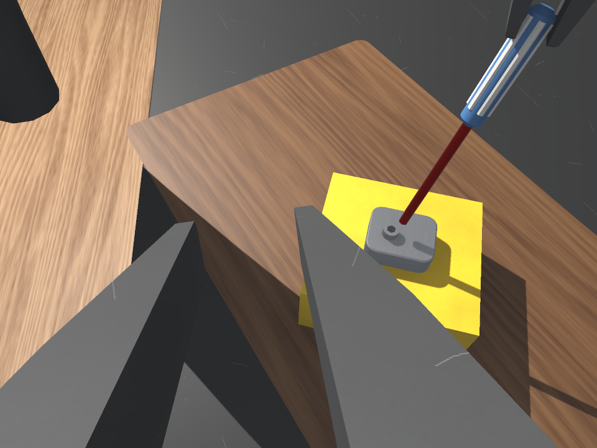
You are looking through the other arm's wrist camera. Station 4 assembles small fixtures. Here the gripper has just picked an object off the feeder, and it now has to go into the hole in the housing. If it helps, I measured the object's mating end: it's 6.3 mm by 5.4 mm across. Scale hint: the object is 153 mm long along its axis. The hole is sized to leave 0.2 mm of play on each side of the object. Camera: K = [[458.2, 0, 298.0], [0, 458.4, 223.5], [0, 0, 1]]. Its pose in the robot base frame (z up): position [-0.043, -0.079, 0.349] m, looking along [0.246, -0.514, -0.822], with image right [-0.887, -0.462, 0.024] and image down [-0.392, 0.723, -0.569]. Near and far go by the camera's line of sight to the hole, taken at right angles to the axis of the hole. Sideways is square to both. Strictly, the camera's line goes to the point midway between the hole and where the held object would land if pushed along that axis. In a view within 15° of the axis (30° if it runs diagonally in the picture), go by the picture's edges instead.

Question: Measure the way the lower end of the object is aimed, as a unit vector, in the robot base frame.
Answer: [0.17, 0.27, -0.95]
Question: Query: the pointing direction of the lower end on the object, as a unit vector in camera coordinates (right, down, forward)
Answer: [-0.29, 0.67, 0.68]
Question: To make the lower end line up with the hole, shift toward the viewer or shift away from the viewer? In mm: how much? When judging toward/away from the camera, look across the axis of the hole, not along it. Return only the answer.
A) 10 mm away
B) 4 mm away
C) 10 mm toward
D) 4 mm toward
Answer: D
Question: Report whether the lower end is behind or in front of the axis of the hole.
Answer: behind
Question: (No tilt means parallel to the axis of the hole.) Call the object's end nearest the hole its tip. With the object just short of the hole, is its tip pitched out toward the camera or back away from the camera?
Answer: Out toward the camera
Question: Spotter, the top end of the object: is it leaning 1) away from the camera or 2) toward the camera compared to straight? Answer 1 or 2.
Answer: 1
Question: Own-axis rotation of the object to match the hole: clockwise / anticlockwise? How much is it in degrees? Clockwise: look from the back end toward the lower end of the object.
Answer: Unclear from this view: probably between 3 degrees clockwise and 31 degrees anticlockwise. A closer look or another angle would help.
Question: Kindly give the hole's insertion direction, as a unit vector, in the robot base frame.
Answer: [0.00, 0.00, -1.00]
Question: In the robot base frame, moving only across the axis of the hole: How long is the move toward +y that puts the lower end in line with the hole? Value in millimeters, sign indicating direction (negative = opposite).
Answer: +4
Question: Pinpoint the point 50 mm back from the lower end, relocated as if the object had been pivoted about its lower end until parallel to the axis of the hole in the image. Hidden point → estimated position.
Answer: [419, 175]
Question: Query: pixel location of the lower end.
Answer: [402, 222]
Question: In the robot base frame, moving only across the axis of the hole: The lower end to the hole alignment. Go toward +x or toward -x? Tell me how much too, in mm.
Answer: +x, 5 mm
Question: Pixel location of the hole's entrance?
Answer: [391, 229]
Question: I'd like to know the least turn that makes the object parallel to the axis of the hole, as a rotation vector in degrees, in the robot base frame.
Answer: [-16, 10, 0]
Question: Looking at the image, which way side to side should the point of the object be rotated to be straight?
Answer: Right
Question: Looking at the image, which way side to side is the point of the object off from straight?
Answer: Left
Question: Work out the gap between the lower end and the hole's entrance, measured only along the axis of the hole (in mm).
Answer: 7 mm
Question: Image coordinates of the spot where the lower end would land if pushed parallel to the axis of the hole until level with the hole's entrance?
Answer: [400, 227]
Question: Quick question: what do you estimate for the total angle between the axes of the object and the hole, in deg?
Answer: 18 degrees
